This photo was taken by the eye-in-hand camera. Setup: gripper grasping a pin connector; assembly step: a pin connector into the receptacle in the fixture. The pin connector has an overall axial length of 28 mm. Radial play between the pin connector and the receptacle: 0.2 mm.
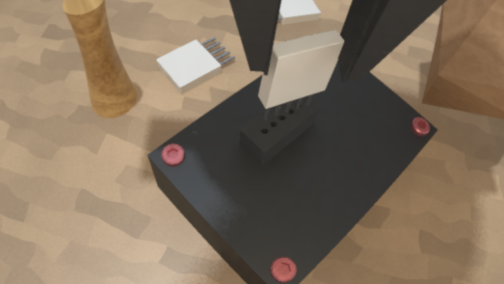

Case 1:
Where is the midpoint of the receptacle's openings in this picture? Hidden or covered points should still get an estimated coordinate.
[282, 117]
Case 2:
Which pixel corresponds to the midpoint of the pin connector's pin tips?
[286, 110]
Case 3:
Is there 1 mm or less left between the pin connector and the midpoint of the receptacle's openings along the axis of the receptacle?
yes
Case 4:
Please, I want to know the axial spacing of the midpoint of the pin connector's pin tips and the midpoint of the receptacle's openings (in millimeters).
0.3 mm
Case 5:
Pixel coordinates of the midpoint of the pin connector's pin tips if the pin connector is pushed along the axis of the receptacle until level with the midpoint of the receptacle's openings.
[286, 111]
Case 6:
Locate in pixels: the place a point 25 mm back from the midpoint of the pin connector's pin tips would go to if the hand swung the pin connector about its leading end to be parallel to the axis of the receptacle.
[303, 50]
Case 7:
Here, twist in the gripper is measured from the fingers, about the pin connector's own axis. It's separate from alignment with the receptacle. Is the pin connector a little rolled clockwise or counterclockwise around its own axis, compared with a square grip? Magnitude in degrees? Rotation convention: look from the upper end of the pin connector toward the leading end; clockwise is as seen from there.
counterclockwise, 26 deg
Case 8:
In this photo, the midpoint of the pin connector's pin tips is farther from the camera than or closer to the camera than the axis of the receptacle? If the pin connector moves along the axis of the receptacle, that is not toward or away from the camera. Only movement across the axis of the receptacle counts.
farther
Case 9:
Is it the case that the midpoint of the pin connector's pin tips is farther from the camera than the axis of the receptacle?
yes
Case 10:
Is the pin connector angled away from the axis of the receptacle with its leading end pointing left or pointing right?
left
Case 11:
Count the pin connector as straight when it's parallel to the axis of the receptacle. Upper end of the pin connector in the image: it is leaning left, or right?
right
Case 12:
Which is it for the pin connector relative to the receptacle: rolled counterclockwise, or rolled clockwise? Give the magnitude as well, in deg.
clockwise, 18 deg
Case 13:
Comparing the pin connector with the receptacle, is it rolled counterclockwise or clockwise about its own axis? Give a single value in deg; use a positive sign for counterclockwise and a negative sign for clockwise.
-18
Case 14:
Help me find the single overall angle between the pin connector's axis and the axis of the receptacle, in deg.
2 deg
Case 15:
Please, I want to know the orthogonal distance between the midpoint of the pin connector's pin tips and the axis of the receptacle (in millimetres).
2.5 mm
